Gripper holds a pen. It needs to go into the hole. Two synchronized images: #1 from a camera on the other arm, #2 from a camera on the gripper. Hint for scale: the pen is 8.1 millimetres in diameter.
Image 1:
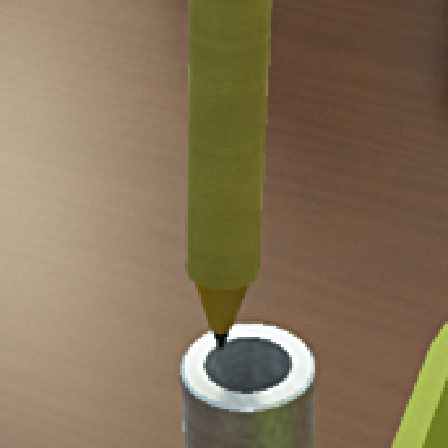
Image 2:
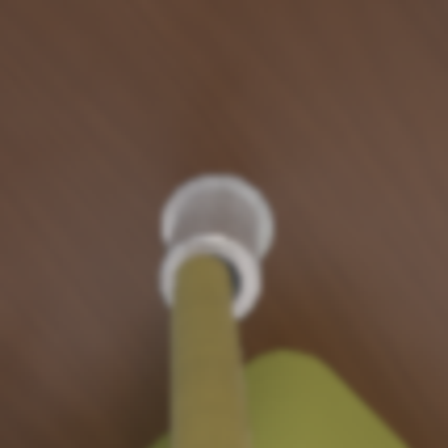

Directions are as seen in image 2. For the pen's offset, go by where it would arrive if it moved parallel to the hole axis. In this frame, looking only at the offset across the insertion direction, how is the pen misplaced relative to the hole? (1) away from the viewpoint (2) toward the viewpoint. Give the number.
2
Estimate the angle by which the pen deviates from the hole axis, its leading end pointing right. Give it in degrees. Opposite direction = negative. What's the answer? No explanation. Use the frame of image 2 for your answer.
-4
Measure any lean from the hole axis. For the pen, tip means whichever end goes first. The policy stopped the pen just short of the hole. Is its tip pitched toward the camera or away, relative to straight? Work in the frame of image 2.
Its tip is pitched away from the camera.
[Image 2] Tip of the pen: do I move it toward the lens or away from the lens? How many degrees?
Toward the lens, 2°
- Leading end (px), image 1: (220, 346)
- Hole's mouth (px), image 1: (248, 364)
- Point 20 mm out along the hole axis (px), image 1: (244, 218)
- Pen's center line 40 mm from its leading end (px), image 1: (229, 24)
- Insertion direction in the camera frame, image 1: [0.00, 0.78, 0.63]
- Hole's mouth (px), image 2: (210, 283)
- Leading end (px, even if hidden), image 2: (200, 258)
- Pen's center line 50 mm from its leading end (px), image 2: (208, 388)
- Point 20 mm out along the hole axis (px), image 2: (203, 331)
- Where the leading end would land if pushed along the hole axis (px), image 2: (200, 258)
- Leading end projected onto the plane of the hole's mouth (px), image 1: (220, 347)
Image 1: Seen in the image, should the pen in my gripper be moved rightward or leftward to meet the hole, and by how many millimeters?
Rightward, 3.1 mm
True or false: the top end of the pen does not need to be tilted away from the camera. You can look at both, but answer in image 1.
True
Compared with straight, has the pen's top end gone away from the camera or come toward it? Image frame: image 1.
Away
